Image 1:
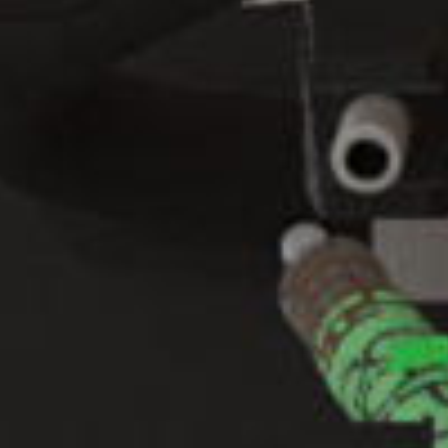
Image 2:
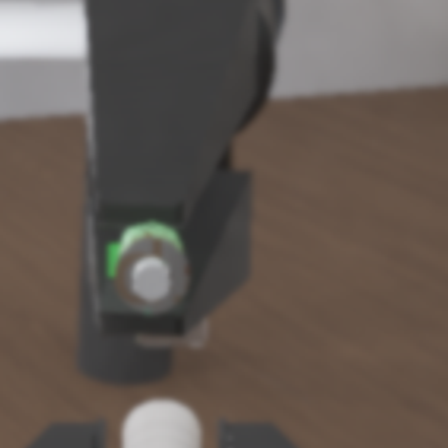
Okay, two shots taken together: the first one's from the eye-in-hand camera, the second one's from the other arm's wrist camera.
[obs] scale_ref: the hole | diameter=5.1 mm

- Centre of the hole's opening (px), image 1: (366, 160)
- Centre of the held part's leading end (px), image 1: (303, 246)
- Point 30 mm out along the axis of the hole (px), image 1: (338, 265)
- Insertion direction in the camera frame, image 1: [0.01, -0.34, 0.94]
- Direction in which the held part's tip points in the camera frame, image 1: [-0.34, -0.31, 0.89]
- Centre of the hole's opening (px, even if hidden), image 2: (162, 431)
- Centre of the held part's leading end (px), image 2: (151, 282)
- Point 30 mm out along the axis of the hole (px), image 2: (162, 301)
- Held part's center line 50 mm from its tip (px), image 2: (151, 255)
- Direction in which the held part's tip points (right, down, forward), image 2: [0.01, 0.08, -1.00]
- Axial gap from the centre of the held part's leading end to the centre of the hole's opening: 28.1 mm
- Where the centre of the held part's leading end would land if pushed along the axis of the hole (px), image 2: (149, 402)
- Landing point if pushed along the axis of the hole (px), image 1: (335, 149)

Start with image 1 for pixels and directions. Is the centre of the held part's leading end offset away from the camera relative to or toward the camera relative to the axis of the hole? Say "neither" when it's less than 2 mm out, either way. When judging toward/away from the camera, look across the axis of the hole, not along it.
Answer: neither

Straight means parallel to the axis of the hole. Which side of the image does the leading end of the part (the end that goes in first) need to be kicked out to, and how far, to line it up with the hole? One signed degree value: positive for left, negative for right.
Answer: -19°

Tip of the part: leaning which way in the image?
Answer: Left

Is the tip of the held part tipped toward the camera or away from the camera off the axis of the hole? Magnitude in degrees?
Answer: Away, 7°

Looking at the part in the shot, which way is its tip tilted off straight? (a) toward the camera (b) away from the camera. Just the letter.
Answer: b

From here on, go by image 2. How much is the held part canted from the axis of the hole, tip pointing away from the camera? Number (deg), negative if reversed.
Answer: -20

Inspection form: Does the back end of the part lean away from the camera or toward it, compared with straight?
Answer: The back end leans 20° away from the camera.
